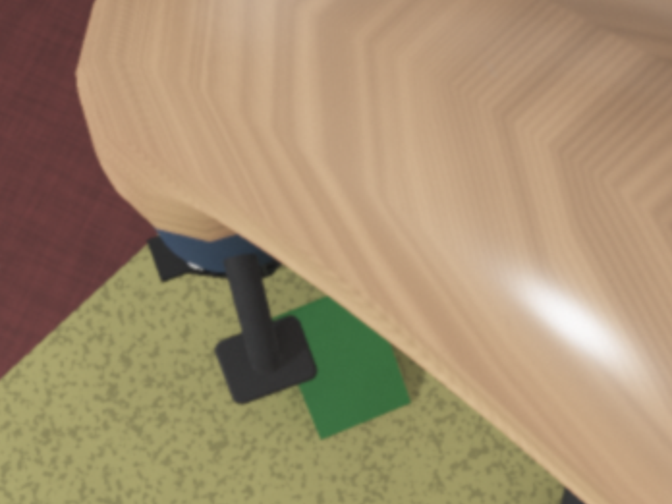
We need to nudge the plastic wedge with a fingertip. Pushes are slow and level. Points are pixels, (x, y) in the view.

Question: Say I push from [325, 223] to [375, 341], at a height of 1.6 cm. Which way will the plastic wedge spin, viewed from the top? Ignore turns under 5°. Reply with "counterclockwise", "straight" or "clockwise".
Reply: clockwise
